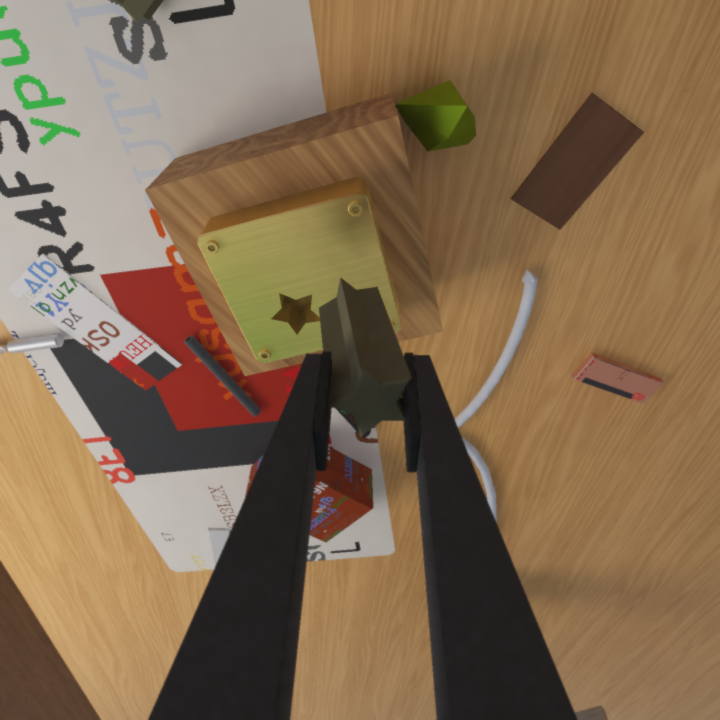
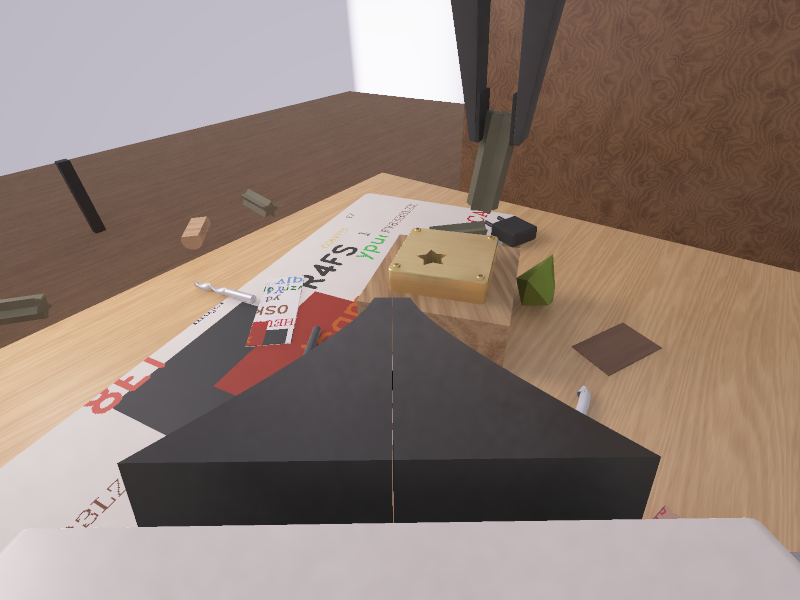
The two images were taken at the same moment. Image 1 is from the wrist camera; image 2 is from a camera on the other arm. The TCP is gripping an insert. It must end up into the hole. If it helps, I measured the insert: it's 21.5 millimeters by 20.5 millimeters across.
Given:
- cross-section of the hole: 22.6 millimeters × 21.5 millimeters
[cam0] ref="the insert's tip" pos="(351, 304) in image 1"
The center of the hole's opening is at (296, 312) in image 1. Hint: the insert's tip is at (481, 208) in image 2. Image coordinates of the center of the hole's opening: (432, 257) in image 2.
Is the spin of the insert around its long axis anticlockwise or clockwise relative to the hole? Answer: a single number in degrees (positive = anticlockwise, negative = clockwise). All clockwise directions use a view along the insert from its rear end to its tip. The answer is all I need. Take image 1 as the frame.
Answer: -15

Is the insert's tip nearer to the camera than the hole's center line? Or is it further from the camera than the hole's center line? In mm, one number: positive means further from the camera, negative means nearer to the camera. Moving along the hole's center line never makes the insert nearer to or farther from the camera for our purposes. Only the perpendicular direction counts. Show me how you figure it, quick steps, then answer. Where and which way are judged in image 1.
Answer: Image 1: tip at (351, 304), hole at (296, 312)
Image 2: tip at (481, 208), hole at (432, 257)
Let g be the gap along the axis, d the offset away from image 1's camera, and s the offset to the right in image 1
s ≈ 20.7 mm
In image 1 it looks -5.9 mm out along the axis: 0.55 g + 0.83 d - 0.07 s = -5.9
In image 2 it looks 33.7 mm out along the axis: 0.86 g - 0.42 d - 0.3 s = 33.7
Solving: g = 33.1 mm, d = -27.3 mm
=> -27.3

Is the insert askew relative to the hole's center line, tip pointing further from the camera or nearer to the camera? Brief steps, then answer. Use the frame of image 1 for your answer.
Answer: Tip at (351, 304)
50 mm back along its center line: (369, 382)
If it were straight, that would be at (350, 403)
The difference has a component of 20.3 px nearer to the camera
At about 2.83 px/mm, that's 20.3 / 2.83 = 7.2 mm
Its rear end leans asin(7.2 / 50) = 8° that way, so its tip points further from the camera
=> further

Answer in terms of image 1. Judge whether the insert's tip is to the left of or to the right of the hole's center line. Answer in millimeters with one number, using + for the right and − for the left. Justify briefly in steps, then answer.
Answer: Tip at (351, 304), hole at (296, 312)
Gap along the axis ≈ 33.2 mm
Pushed straight in, it lands at (351, 261)
Its miss has a component of 49.8 px to the right
Scale that way ≈ 2.41 px/mm
Offset = 49.8 / 2.41 = 20.7 mm
=> 20.7

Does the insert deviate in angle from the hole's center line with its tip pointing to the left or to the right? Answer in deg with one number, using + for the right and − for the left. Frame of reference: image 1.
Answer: -5
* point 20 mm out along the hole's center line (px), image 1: (291, 339)
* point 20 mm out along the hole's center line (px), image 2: (432, 232)
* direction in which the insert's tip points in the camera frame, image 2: [-0.12, 0.83, 0.55]
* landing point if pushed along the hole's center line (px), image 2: (477, 250)

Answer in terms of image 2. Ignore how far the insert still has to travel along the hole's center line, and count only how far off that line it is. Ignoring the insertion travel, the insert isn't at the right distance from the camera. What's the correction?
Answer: Bring it closer to the camera.
